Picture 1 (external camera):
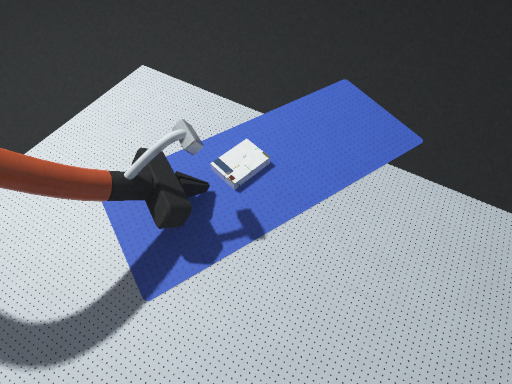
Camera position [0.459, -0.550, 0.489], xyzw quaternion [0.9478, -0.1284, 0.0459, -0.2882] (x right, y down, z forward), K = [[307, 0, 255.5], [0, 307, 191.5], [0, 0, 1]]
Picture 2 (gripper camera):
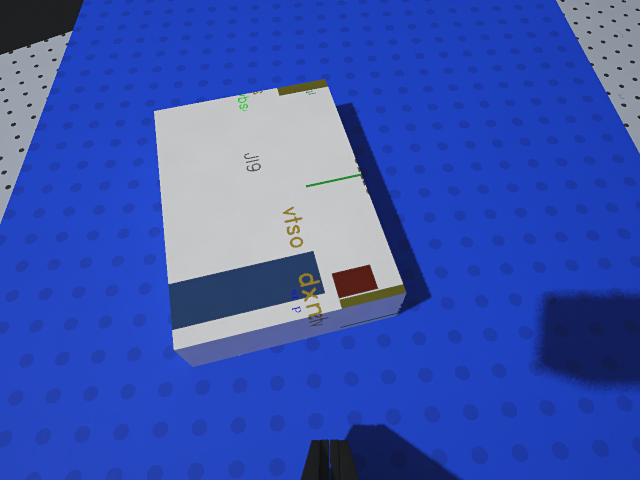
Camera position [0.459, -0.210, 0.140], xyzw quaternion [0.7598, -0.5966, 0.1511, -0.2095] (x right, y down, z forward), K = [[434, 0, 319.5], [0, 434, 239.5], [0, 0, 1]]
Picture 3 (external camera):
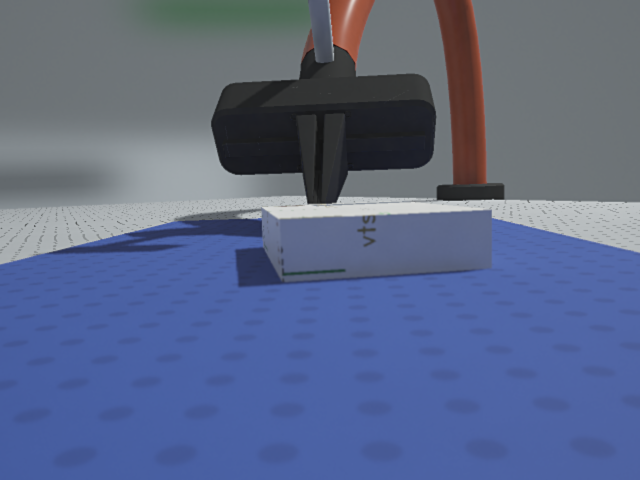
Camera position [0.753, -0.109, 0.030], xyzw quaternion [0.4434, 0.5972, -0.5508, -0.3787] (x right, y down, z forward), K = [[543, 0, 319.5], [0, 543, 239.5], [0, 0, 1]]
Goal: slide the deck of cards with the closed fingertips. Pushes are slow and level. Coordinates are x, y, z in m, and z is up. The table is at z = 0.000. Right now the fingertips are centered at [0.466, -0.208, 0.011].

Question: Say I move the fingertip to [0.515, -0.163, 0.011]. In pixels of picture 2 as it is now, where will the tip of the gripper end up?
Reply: [232, 265]

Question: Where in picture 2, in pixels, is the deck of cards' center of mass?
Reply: [266, 205]

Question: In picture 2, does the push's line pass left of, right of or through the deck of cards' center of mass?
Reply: Left of it

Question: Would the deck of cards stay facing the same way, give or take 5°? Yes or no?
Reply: No

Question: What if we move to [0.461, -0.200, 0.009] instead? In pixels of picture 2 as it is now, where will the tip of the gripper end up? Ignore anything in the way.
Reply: [295, 474]
